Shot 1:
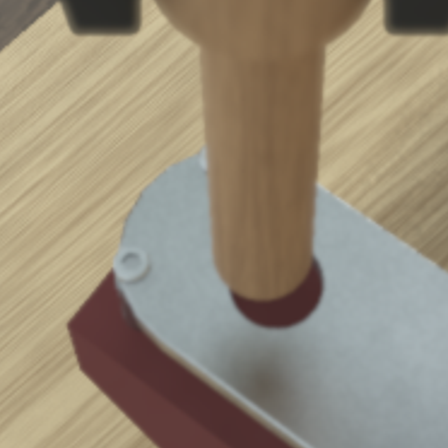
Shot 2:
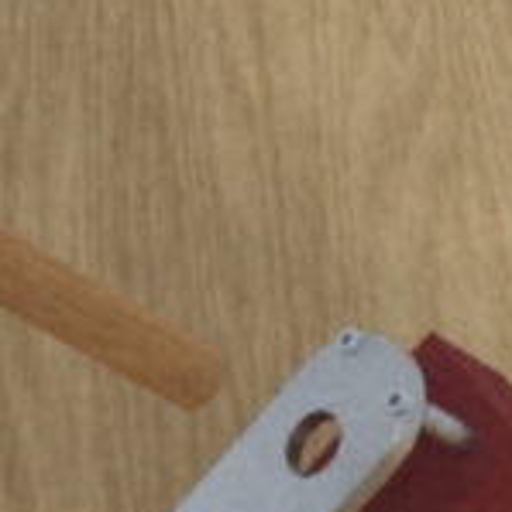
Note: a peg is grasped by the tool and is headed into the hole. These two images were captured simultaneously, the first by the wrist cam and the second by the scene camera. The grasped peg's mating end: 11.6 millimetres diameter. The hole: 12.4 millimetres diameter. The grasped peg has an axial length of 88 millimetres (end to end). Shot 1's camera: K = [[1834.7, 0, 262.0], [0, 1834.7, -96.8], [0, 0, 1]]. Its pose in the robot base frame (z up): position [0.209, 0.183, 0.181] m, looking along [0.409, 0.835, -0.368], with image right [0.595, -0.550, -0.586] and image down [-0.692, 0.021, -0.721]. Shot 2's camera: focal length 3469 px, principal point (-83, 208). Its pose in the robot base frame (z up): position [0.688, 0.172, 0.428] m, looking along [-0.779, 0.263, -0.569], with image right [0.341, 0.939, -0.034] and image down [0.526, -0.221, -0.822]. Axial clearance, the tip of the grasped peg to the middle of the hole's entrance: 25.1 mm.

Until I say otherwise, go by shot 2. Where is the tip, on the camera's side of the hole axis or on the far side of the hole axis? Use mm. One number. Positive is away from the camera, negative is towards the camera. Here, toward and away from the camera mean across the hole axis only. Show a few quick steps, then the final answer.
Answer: Shot 2: tip at (198, 378), hole at (313, 443)
Shot 1: tip at (262, 251), hole at (276, 282)
Let g be the gap along the axis, d the offset away from shot 2's camera, and s the offset downward in shot 2
s ≈ 0.1 mm
In shot 2 it looks 21.9 mm out along the axis: 0.73 g + 0.68 d = 21.9
In shot 1 it looks 3.5 mm out along the axis: 0.33 g - 0.89 d - 0.31 s = 3.5
Solving: g = 25.0 mm, d = 5.3 mm
Answer: 5.3
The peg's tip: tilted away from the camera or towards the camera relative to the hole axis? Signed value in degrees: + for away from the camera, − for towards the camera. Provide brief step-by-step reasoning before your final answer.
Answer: If it were straight, the peg would be seen about 49° from end-on
It's seen about 48° from end-on
Its back end leans 49 - 48 = 1° towards the camera, so its tip points away from the camera
Answer: 1
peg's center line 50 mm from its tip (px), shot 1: (262, 54)
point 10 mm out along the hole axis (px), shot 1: (276, 255)
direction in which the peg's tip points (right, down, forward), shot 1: [0.00, 0.53, 0.85]
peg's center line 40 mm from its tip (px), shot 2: (36, 286)
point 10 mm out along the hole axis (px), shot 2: (275, 422)
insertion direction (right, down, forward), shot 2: [0.71, 0.40, 0.58]
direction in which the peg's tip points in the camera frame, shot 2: [0.69, 0.40, 0.60]
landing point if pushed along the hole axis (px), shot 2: (294, 433)
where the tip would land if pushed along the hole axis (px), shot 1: (263, 320)
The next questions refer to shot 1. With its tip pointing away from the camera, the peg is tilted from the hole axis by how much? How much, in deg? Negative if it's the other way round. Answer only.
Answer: -1
